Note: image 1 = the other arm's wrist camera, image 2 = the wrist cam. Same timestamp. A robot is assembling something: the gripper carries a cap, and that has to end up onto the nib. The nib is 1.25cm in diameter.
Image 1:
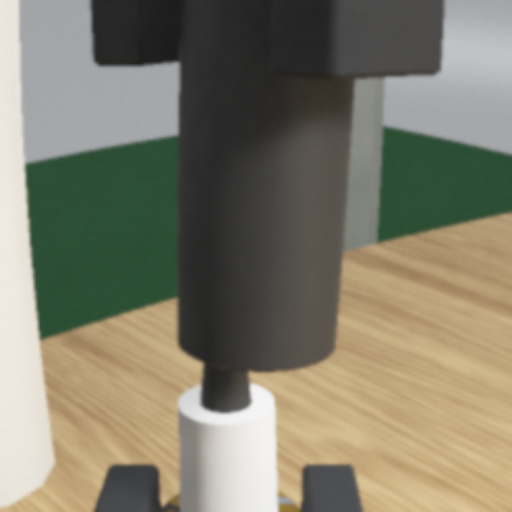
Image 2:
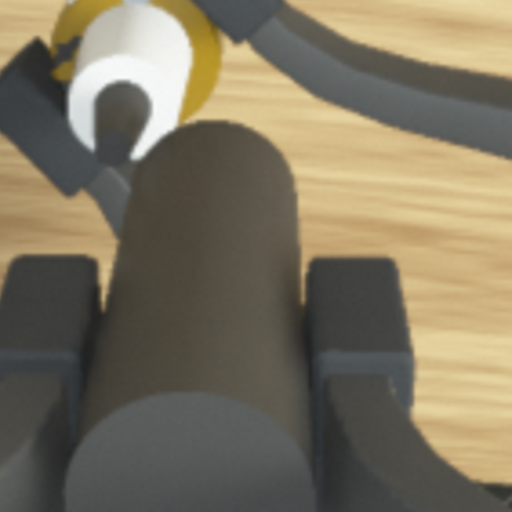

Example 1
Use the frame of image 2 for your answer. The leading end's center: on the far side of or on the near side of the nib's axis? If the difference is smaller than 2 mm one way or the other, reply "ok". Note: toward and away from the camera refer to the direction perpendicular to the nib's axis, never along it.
far side
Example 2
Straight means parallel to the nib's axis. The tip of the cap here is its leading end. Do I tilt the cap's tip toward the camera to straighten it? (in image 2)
Yes.
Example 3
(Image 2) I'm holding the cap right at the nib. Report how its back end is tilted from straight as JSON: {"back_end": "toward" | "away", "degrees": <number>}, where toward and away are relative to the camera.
{"back_end": "toward", "degrees": 3}
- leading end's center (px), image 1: (256, 343)
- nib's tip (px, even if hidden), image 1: (224, 313)
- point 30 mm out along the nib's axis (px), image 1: (220, 40)
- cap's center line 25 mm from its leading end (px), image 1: (266, 92)
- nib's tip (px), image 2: (113, 149)
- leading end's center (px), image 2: (213, 197)
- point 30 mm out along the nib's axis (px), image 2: (79, 295)
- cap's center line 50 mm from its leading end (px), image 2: (192, 466)
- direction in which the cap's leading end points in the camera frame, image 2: [-0.02, -0.46, 0.89]
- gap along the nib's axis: 0.6 mm
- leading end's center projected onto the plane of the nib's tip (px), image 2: (213, 194)
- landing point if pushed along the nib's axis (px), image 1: (256, 348)
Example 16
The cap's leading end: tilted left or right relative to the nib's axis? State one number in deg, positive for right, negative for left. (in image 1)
-2
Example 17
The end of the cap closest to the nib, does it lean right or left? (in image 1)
It leans left.
